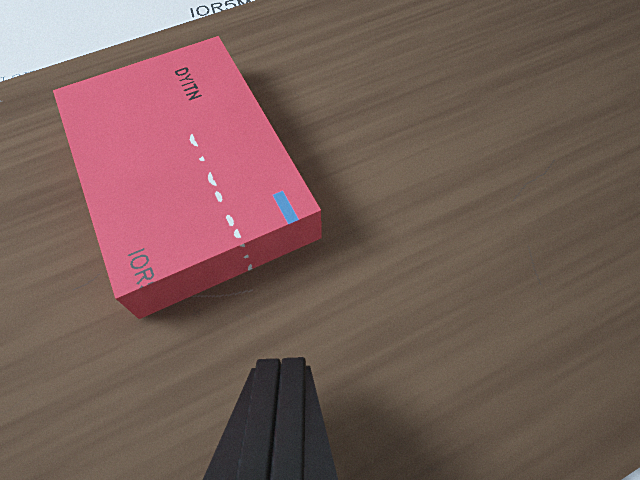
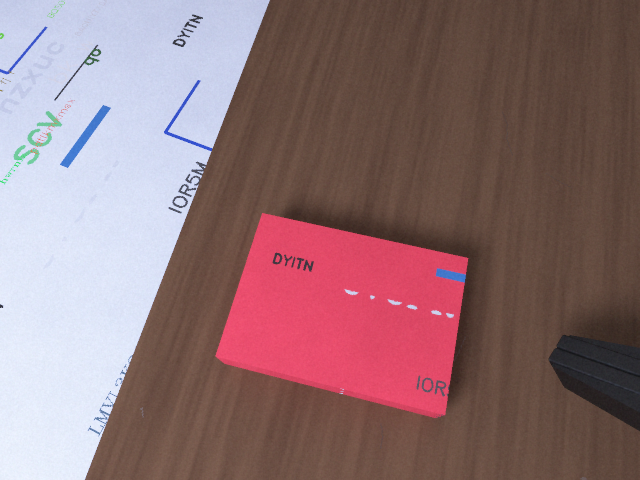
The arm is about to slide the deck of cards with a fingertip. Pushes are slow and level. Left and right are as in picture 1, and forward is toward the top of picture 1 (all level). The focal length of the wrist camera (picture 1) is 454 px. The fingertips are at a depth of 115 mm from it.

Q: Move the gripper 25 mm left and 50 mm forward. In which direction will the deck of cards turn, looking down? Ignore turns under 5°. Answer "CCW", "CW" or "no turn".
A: no turn

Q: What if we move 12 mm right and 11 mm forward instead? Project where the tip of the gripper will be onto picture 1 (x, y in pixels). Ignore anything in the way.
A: (329, 343)

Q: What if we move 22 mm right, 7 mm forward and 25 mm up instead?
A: (380, 328)

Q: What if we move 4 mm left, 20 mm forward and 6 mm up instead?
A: (270, 305)

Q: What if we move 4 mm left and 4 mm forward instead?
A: (267, 373)
